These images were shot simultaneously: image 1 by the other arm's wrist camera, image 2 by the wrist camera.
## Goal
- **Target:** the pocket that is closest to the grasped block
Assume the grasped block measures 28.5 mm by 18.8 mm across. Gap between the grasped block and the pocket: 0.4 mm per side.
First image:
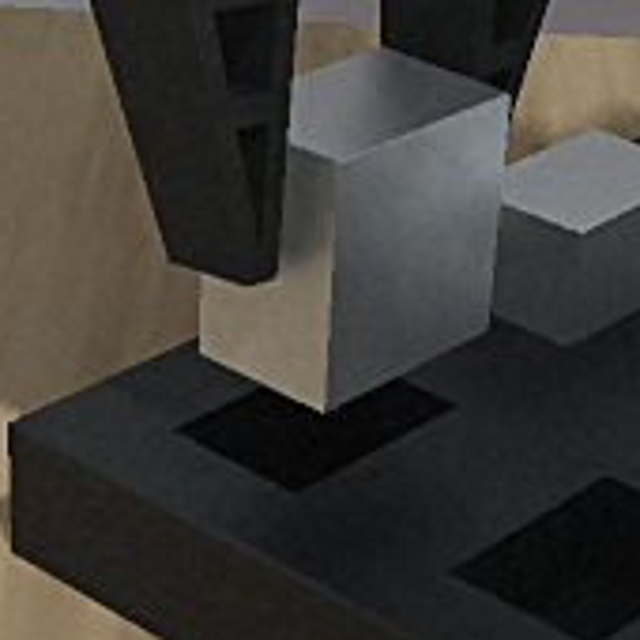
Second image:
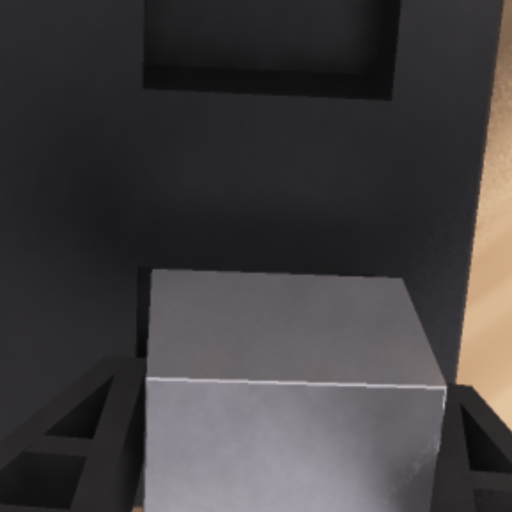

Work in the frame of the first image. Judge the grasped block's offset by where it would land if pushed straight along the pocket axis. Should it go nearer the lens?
No
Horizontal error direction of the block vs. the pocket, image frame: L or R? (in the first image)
R
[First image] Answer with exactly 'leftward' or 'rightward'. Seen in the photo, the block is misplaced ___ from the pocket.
rightward
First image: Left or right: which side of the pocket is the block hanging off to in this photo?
right
